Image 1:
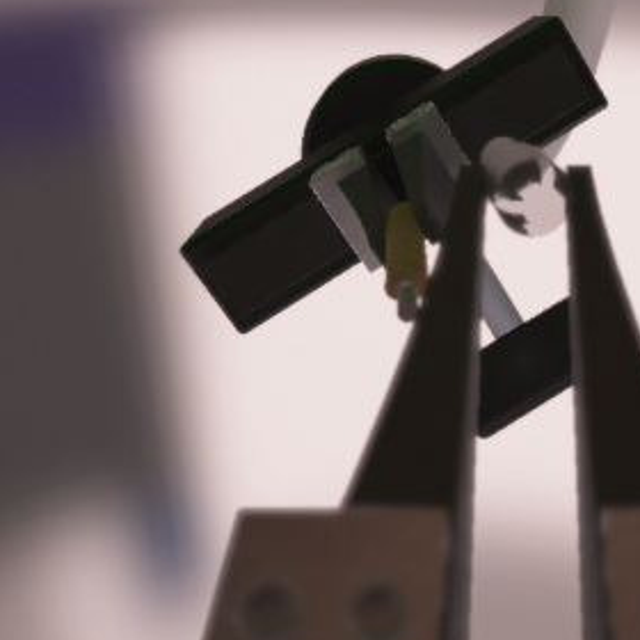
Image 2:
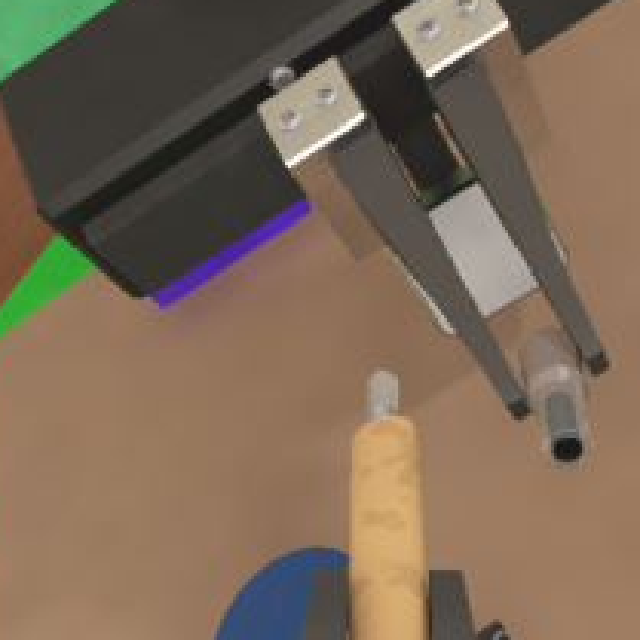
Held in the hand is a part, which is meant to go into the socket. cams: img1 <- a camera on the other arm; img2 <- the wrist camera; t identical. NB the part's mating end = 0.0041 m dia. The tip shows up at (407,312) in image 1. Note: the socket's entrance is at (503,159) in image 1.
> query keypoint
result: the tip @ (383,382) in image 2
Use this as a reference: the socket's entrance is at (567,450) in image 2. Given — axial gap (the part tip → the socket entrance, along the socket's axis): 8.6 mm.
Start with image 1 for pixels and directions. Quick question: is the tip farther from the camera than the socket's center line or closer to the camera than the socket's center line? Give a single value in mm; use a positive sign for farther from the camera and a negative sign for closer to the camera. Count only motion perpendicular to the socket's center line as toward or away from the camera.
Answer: 23.6

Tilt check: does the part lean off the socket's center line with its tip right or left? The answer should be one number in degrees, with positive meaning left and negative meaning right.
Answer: 1

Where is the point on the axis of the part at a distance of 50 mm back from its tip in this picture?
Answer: (405,237)

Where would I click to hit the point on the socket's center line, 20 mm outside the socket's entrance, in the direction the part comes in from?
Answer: (488,141)

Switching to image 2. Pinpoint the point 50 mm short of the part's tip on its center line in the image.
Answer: (388,622)

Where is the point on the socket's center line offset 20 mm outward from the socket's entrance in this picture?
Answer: (583,528)

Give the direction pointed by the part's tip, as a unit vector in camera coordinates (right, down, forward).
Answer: [-0.04, -0.64, 0.76]

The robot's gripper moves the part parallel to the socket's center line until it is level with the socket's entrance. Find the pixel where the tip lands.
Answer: (383,352)

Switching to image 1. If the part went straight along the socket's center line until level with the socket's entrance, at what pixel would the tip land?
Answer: (409,330)

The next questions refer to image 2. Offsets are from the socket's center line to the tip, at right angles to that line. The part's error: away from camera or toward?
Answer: Toward the camera.

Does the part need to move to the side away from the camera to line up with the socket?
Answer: Yes
